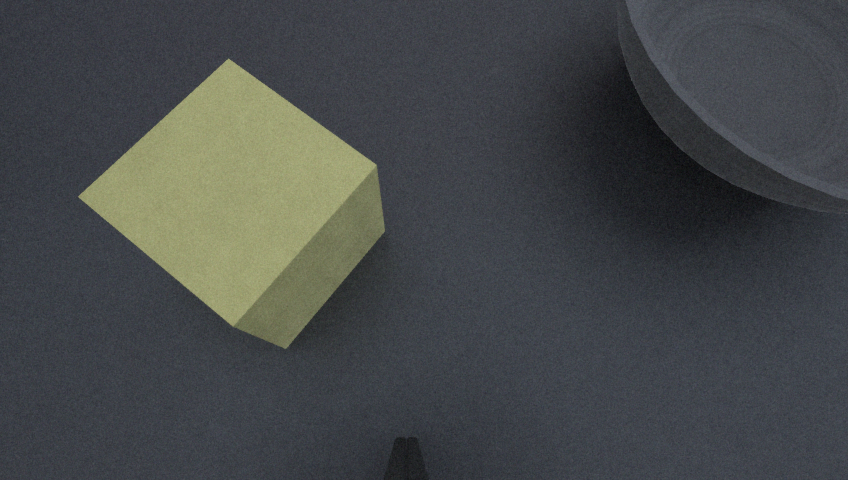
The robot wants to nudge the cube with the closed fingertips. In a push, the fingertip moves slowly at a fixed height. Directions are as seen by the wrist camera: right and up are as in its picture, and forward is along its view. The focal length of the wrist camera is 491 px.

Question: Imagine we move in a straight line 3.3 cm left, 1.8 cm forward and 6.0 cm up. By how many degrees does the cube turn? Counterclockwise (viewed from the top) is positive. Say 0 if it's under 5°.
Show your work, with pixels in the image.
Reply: The push goes from (406, 448) to (307, 239).
In the image, it goes mostly up.
The center of mass is at (259, 217). Projected to the push's height, it's at (275, 236).
The push's line passes right of the center of mass.
Pushing up, right of the center of mass, turns it counterclockwise.
Answer: 15
